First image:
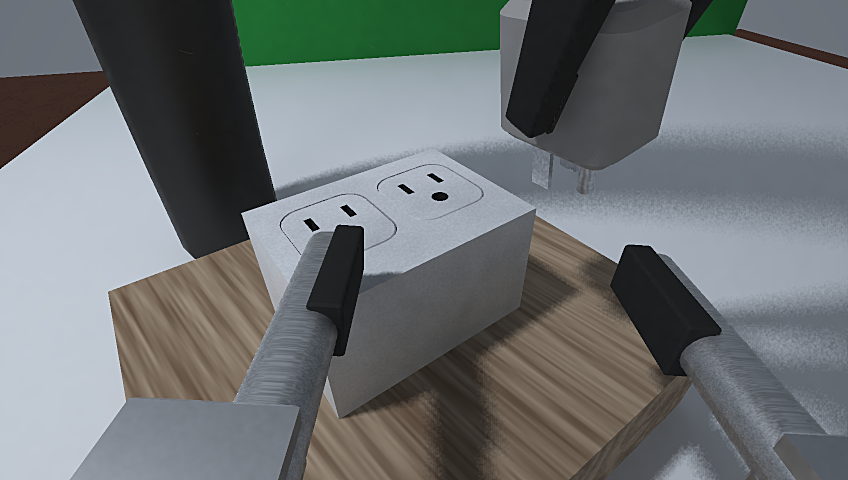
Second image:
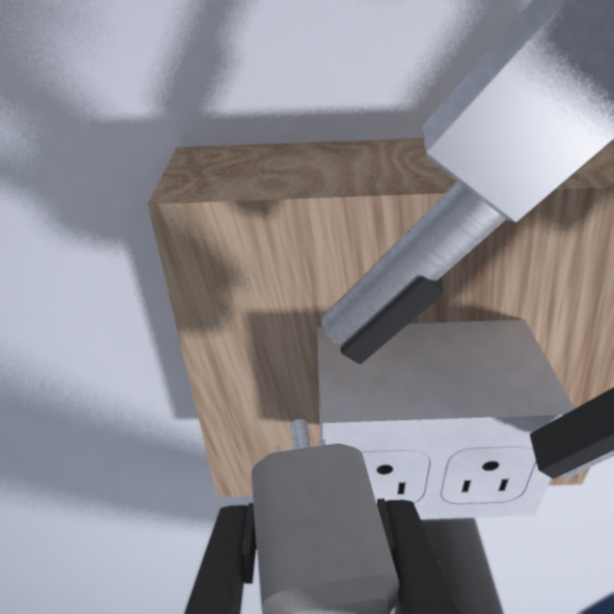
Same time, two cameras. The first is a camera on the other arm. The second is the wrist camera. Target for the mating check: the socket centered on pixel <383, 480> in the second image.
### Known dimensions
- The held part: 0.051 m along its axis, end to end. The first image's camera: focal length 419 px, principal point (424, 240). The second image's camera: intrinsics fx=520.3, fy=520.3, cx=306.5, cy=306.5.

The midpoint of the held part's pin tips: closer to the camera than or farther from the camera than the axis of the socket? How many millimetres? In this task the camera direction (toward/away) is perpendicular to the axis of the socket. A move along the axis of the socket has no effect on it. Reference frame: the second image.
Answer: Closer, 36.9 mm
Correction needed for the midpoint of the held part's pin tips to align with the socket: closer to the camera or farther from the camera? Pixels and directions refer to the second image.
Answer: Farther
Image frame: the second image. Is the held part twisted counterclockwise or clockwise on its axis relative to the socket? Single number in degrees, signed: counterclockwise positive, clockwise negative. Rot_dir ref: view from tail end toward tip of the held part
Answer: 0
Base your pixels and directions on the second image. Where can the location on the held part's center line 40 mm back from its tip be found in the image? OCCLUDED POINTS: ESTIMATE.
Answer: (324, 581)
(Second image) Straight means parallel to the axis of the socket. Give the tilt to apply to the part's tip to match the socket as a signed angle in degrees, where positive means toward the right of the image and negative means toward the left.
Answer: +7°
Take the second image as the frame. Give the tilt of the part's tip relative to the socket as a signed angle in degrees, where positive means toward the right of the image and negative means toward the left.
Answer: -7°
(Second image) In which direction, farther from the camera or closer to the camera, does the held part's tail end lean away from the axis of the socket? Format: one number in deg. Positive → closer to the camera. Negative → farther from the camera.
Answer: -1
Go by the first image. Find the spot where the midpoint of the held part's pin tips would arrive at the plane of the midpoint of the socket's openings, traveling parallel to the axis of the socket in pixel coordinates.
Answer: (563, 207)
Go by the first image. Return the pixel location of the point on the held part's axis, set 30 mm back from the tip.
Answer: (579, 86)
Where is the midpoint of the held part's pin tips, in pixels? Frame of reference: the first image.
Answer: (568, 183)
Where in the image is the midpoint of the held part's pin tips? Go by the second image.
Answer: (299, 437)
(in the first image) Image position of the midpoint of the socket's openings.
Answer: (429, 189)
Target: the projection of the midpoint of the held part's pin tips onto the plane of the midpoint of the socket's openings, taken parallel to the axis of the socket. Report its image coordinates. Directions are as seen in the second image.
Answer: (299, 412)
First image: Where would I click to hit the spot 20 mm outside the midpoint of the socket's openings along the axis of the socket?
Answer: (428, 134)
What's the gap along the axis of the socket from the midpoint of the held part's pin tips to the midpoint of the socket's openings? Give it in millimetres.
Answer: 8.9 mm
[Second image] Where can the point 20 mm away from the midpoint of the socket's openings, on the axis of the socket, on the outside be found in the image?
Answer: (392, 537)
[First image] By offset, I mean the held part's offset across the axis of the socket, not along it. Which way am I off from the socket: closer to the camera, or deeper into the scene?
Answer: Closer to the camera.
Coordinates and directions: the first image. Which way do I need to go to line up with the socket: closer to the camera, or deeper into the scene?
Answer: Deeper into the scene.
